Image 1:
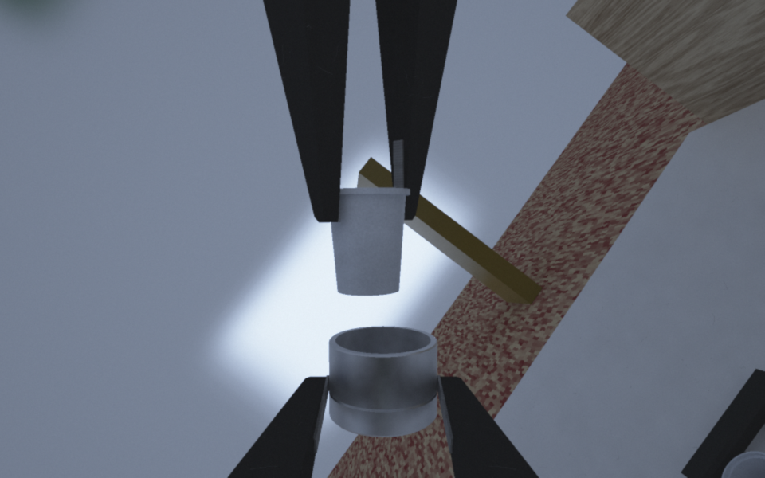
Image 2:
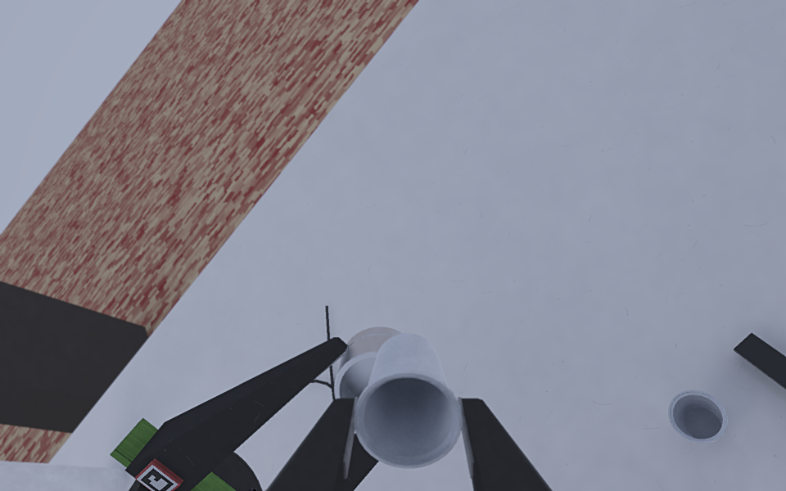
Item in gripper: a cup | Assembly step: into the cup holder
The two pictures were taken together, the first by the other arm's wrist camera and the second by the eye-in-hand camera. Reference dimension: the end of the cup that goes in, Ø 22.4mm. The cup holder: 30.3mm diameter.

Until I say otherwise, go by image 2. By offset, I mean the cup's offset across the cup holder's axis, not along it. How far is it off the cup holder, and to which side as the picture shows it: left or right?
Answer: 11 mm to the right

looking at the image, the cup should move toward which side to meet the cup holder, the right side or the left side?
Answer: the left side

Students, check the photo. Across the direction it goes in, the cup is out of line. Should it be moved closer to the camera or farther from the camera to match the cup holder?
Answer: Farther

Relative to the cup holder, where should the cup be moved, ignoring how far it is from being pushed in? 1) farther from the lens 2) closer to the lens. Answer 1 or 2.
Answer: 1

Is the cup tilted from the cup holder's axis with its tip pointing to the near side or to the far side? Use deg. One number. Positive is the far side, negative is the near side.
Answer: 1

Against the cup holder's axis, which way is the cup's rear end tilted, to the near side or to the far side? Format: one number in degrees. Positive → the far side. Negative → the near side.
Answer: -1

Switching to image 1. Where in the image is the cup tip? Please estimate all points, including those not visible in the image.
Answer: [368, 290]

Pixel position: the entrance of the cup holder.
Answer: [383, 339]

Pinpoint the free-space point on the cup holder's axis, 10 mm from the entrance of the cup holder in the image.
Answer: [383, 308]

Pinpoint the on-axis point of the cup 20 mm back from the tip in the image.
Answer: [367, 235]

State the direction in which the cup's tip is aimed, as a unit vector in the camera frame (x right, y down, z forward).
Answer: [0.01, 1.00, 0.05]

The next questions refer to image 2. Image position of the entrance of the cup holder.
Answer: [377, 392]

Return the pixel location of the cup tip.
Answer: [407, 362]

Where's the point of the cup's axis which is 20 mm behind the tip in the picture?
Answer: [407, 391]

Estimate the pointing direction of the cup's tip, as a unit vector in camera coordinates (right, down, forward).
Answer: [0.02, -0.24, 0.97]

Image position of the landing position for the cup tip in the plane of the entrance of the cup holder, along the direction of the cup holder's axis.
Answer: [407, 347]

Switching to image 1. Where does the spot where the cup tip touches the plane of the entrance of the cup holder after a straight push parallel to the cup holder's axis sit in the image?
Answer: [368, 322]

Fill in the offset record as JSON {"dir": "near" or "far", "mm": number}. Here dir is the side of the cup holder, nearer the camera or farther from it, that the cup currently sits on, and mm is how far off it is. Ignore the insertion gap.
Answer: {"dir": "far", "mm": 22}

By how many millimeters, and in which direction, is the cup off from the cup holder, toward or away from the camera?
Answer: 22 mm away from the camera
